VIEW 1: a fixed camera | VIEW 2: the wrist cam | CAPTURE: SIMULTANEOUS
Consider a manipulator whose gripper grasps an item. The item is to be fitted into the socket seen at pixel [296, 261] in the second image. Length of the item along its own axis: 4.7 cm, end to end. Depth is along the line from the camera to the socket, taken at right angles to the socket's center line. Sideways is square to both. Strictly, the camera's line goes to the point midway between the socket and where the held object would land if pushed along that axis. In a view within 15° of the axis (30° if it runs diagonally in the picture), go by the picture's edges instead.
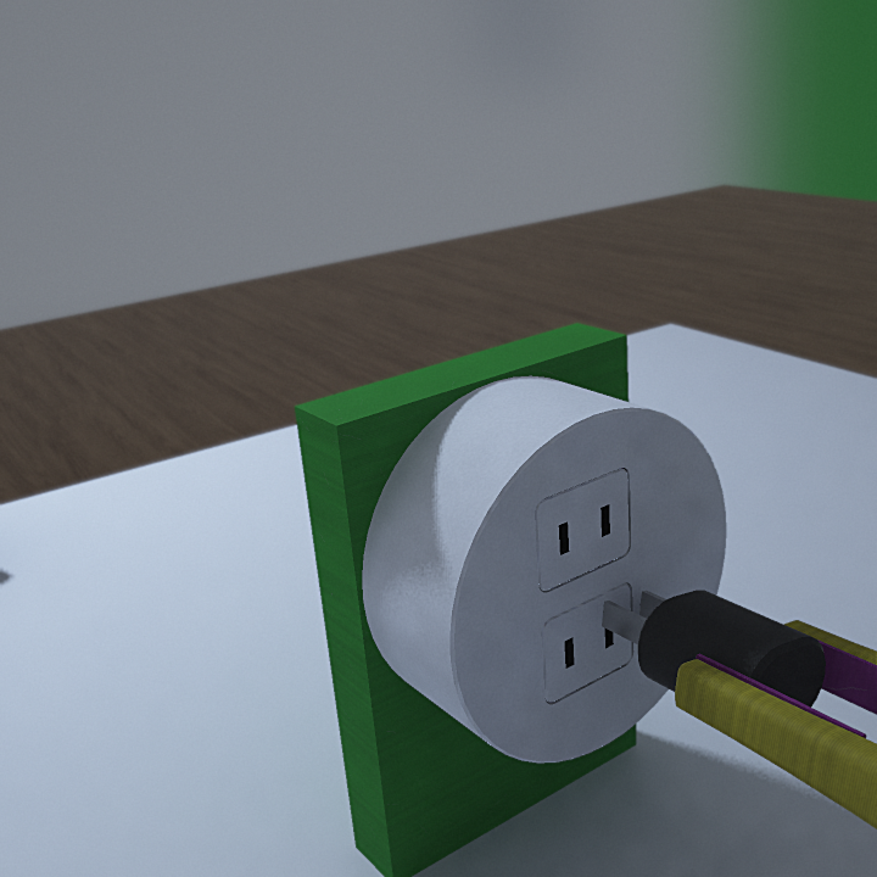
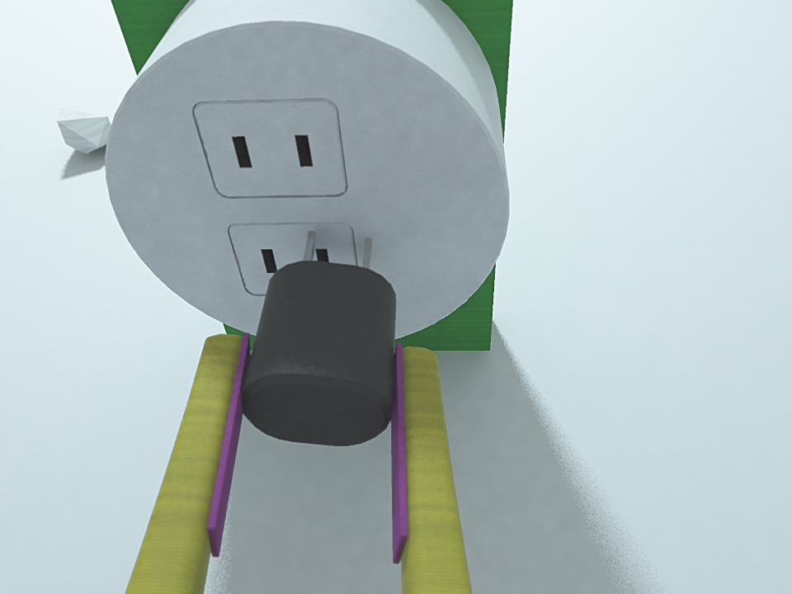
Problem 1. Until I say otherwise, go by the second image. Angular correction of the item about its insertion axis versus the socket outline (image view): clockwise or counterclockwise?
counterclockwise
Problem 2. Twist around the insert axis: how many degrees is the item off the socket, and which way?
10°, clockwise
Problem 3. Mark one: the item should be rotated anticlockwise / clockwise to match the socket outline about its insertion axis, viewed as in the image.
anticlockwise
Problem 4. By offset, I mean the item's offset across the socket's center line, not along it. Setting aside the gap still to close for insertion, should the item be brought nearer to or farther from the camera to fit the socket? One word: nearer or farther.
farther
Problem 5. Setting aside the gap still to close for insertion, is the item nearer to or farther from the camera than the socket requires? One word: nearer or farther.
nearer
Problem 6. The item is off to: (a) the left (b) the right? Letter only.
b
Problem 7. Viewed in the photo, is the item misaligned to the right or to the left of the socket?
Right
